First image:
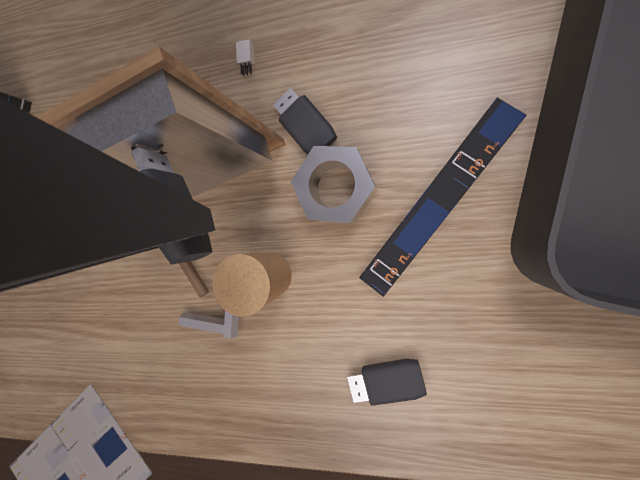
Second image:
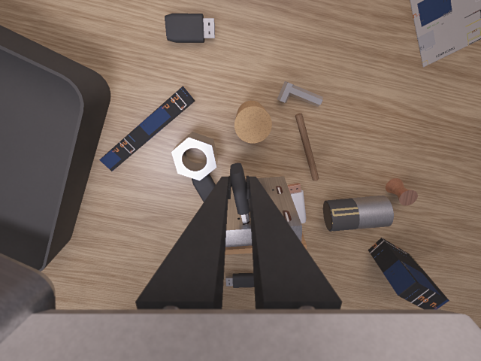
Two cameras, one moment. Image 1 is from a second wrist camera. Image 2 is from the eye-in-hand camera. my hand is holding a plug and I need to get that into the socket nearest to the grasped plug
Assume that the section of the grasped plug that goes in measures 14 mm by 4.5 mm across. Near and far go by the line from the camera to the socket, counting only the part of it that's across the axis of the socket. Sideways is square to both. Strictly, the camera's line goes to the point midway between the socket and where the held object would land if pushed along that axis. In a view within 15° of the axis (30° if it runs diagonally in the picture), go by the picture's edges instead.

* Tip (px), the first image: (147, 154)
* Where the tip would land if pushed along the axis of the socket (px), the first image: (146, 150)
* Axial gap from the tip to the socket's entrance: 1.4 mm
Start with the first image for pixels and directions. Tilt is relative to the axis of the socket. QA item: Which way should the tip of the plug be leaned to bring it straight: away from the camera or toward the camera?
The tip should be leaned 3° toward the camera.
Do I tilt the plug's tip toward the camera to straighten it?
Yes.
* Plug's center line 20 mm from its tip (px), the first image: (170, 205)
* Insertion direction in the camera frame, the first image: [-0.33, -0.94, 0.07]
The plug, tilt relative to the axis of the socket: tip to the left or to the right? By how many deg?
5° left
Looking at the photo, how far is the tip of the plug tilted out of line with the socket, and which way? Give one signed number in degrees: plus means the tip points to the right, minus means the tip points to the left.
-5°
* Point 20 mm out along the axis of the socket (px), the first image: (165, 204)
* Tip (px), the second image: (245, 217)
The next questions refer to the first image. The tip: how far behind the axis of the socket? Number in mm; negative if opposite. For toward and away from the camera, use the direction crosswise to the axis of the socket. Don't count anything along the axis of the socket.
-0.7
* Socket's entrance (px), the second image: (246, 218)
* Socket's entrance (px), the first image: (148, 151)
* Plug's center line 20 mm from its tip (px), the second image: (241, 193)
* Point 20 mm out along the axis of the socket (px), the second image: (244, 194)
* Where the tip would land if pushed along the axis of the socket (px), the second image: (246, 219)
